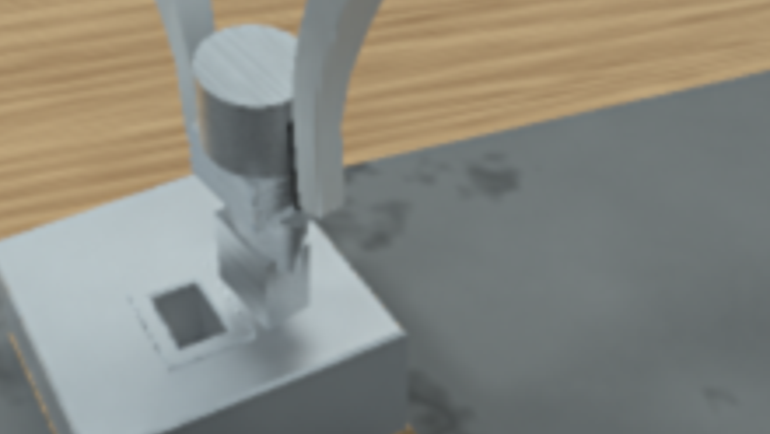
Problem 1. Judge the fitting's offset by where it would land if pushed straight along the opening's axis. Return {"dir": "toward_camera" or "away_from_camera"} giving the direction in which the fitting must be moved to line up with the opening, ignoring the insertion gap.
{"dir": "away_from_camera"}

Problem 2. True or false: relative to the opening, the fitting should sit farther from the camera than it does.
True

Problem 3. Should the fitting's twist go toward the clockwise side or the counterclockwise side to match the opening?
clockwise

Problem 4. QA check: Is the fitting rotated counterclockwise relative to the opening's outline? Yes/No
Yes

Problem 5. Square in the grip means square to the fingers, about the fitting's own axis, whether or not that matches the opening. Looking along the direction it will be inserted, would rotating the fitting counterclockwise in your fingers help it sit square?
Yes

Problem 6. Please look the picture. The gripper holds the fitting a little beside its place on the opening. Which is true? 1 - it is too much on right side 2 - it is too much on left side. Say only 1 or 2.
1

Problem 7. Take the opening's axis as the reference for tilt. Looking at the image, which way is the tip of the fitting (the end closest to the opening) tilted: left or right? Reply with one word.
left

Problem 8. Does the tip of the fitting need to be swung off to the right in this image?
Yes.

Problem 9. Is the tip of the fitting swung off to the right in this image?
No.

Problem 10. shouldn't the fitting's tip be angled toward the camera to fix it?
yes
